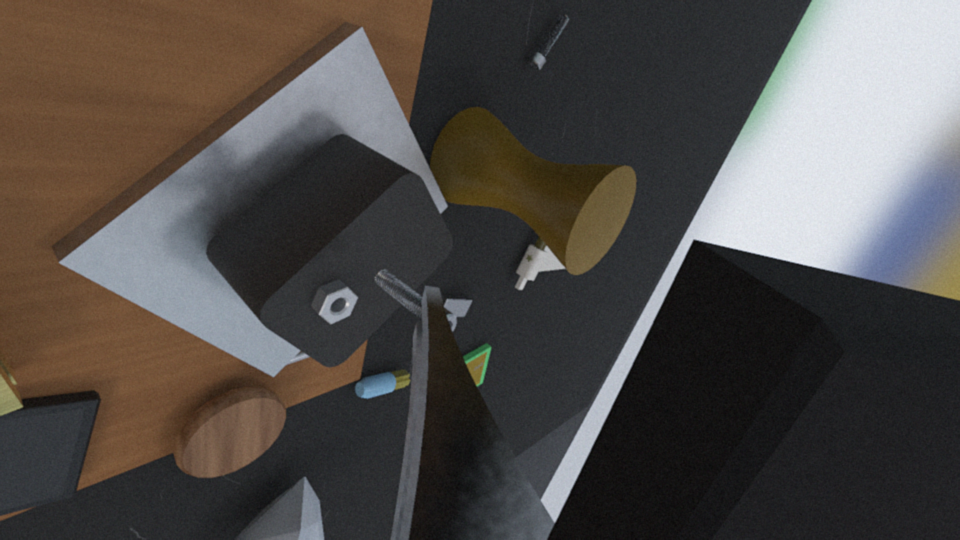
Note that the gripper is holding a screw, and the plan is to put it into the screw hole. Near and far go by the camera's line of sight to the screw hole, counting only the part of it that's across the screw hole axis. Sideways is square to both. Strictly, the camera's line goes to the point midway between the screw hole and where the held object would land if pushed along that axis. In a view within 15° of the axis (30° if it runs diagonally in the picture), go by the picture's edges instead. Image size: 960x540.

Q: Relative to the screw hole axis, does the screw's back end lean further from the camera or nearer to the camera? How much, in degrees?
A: 2 degrees nearer
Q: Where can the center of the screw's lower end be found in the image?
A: [381, 276]
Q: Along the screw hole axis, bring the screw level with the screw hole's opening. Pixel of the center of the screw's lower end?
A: [361, 259]
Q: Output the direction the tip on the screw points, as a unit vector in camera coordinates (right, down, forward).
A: [-0.70, -0.46, 0.54]
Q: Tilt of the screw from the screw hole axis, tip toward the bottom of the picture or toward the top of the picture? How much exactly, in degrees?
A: 0 degrees
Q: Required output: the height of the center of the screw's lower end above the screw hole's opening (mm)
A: 12.6
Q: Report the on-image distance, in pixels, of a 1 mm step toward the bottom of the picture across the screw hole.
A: 2.8
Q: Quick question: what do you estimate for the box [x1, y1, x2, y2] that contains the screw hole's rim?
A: [331, 298, 347, 313]
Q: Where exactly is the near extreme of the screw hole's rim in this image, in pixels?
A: [334, 302]
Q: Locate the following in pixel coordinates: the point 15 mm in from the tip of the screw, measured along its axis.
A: [408, 297]
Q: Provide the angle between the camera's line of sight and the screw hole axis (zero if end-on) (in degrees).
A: 47
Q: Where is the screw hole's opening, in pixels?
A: [339, 306]
